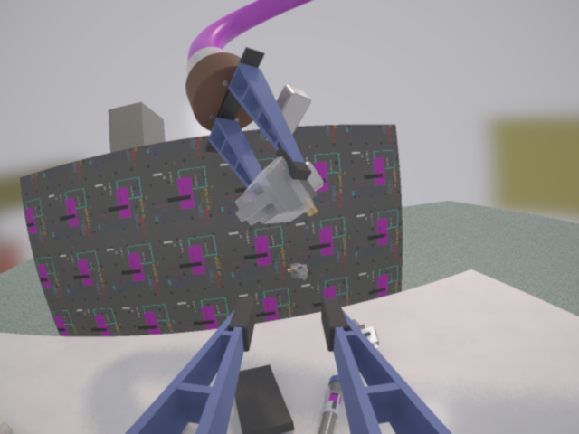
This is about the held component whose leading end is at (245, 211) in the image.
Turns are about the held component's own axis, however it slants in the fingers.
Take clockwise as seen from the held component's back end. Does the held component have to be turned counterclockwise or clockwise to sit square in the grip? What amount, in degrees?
clockwise, 19 degrees
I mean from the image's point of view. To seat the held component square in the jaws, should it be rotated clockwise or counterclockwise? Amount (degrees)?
counterclockwise, 19 degrees
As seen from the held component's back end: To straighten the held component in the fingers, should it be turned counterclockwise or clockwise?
clockwise
